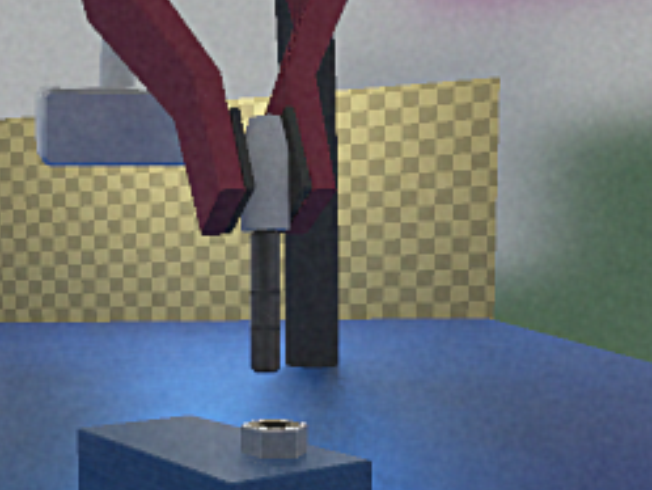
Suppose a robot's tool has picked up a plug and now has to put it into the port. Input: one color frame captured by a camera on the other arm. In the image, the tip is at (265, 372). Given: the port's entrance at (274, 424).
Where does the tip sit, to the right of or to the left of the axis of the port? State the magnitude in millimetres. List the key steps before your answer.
Tip at (265, 372), port at (274, 424)
Gap along the axis ≈ 11.3 mm
Pushed straight in, it lands at (265, 424)
Its miss has a component of 8.6 px to the left
Scale that way ≈ 4.75 px/mm
Offset = 8.6 / 4.75 = 1.8 mm
So: 1.8 mm left
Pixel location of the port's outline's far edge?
(274, 421)
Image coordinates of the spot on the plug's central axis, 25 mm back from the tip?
(264, 254)
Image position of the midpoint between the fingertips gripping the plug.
(266, 212)
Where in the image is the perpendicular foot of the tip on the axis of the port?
(273, 372)
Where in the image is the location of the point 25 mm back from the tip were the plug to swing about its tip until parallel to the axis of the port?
(264, 254)
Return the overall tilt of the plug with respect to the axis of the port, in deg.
0
